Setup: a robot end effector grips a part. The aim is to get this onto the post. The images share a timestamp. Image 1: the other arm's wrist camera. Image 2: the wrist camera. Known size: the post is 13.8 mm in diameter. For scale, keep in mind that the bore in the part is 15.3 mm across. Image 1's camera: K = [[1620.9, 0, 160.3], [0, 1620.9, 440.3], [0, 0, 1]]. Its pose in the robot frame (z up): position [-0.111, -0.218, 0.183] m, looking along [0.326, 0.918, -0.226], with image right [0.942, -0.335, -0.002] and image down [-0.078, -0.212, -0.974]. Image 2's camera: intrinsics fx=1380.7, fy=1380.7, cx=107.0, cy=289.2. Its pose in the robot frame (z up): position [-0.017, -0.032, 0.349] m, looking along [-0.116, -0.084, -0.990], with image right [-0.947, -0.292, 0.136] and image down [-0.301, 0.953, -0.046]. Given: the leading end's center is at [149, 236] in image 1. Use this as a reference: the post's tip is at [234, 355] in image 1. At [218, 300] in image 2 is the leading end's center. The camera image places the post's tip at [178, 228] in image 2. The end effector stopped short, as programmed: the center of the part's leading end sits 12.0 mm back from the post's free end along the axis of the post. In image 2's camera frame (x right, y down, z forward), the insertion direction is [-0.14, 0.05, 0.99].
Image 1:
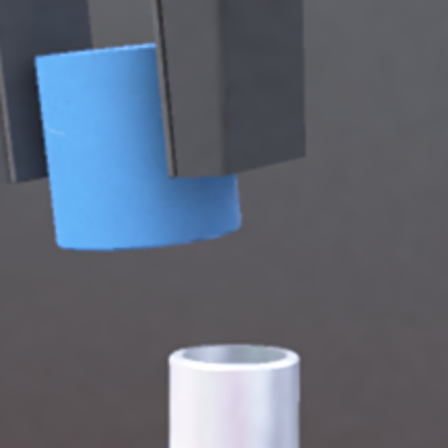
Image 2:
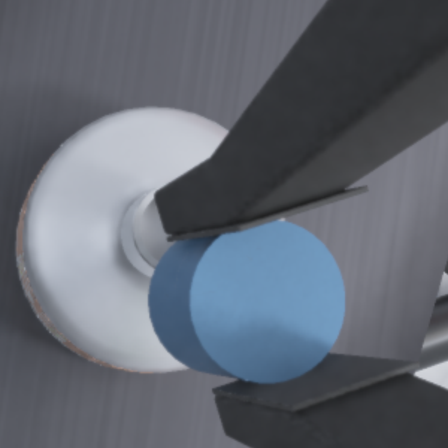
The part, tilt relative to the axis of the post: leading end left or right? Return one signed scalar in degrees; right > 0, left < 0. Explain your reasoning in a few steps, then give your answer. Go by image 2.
Leading end at [218, 300]
20 mm back along its center line: [268, 301]
If it were straight, that would be at [253, 294]
The difference has a component of 15.0 px right
At about 7.98 px/mm, that's 15.0 / 7.98 = 1.9 mm
Its back end leans asin(1.9 / 20) = 5° that way, so its leading end points left
=> -5
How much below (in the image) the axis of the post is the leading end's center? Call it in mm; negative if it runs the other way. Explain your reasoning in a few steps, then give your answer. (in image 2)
Leading end at [218, 300], post at [178, 228]
Gap along the axis ≈ 12.0 mm
Pushed straight on, it lands at [200, 303]
Its miss has a component of 75.2 px toward the bottom of the picture
Scale that way ≈ 6.88 px/mm
Offset = 75.2 / 6.88 = 10.9 mm
=> 10.9
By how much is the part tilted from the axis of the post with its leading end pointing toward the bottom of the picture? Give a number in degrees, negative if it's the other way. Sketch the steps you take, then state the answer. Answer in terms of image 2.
Leading end at [218, 300]
20 mm back along its center line: [268, 301]
If it were straight, that would be at [253, 294]
The difference has a component of 6.5 px toward the bottom of the picture
At about 8.17 px/mm, that's 6.5 / 8.17 = 0.8 mm
Its back end leans asin(0.8 / 20) = 2° that way, so its leading end points toward the top of the picture
=> -2
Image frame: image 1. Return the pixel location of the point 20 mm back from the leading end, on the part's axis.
[129, 48]
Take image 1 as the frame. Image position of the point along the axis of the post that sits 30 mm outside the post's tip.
[237, 66]
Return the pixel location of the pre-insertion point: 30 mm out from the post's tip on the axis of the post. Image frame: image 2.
[224, 206]
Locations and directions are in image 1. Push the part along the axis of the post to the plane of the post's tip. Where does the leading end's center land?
[149, 344]
